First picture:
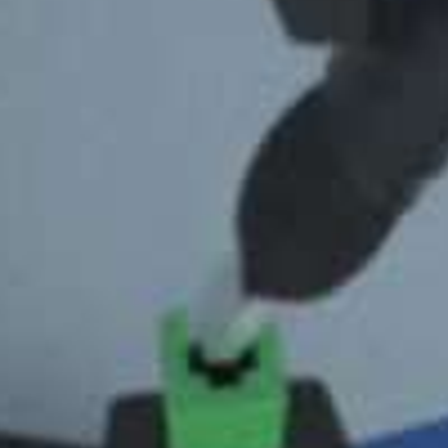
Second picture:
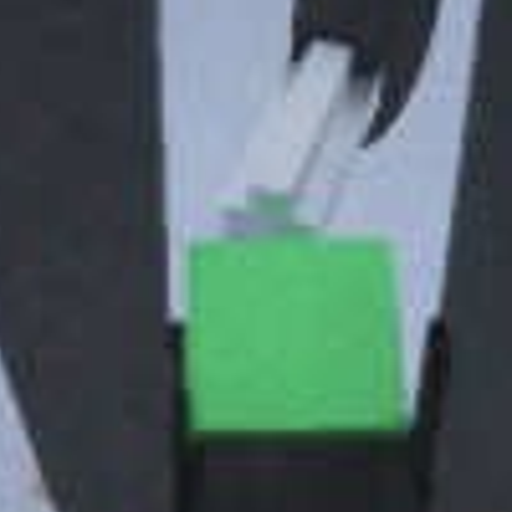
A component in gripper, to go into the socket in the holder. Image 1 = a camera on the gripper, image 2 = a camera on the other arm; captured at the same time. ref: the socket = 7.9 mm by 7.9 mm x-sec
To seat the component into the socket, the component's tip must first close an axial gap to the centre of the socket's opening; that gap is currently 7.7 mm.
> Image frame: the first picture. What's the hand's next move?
Swing the component's back end 19.9 degrees left, pivoting on its tip. Shift the component 0.9 mm right and 0.9 mm to the far side. Then slide it straight in.
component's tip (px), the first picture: [215, 333]
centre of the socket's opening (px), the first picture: [222, 356]
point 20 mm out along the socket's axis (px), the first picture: [223, 270]
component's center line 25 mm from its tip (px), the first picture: [302, 217]
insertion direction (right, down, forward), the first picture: [-0.14, 0.46, 0.88]
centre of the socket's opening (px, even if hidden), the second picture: [284, 317]
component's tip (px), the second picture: [267, 232]
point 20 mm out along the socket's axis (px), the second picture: [274, 128]
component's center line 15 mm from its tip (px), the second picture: [326, 98]
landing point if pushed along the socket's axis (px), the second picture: [271, 308]
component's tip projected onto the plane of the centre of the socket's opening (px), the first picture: [215, 363]
